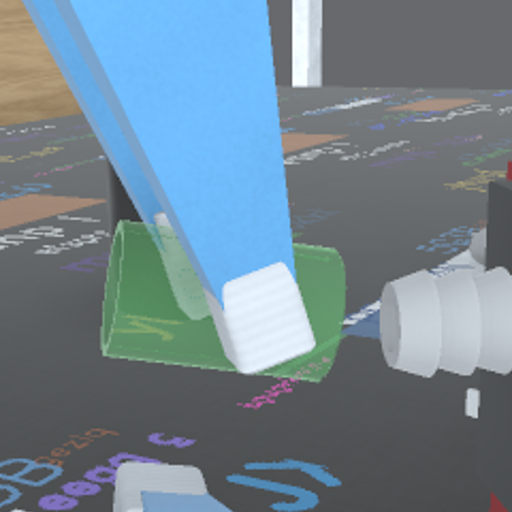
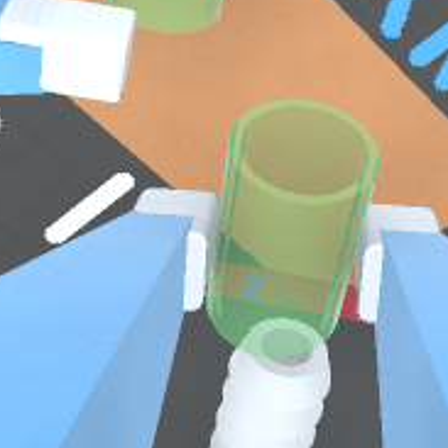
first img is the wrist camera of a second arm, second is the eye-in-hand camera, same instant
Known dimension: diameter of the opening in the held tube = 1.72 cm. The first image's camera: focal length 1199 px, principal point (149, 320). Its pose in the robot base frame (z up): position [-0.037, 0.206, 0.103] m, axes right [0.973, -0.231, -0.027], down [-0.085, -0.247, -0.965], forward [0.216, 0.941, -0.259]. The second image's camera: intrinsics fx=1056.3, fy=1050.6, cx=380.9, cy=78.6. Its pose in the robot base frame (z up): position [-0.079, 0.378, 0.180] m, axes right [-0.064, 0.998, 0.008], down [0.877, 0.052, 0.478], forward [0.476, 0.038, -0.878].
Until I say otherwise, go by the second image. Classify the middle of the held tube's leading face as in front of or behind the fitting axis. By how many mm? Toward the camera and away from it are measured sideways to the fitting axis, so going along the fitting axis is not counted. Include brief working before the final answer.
The second image: leading end at (273, 303), fitting at (287, 346)
The first image: leading end at (325, 314), fitting at (389, 325)
Let g be the gap along the axis, d the offset away from the second image's camera, and s the offset to the right in the second image
s ≈ -3.8 mm
In the second image it looks 5.6 mm out along the axis: 0.74 g + 0.68 d + 0.01 s = 5.6
In the first image it looks -1.9 mm across the axis (down is positive): 0.93 d - 0.37 s = -1.9
Solving: g = 10.9 mm, d = -3.6 mm
=> In front, 3.6 mm
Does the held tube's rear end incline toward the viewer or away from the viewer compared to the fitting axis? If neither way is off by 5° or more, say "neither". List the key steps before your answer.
If it were straight, the held tube would be seen about 49° from end-on
It's seen about 39° from end-on
Its rear end leans 49 - 39 = 10° toward the viewer, so its leading end points away from the viewer
=> Toward
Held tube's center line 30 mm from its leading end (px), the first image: (129, 290)
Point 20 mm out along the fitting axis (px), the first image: (261, 330)
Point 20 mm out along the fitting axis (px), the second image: (313, 249)
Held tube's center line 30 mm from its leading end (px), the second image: (302, 162)
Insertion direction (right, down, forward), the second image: [-0.24, 0.85, 0.46]
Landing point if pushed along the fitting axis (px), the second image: (259, 356)
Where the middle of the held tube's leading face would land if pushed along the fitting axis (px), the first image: (397, 312)
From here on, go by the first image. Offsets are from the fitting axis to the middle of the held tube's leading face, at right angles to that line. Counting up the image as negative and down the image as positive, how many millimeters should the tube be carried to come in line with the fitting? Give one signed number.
+2.0 mm
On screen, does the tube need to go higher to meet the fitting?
No
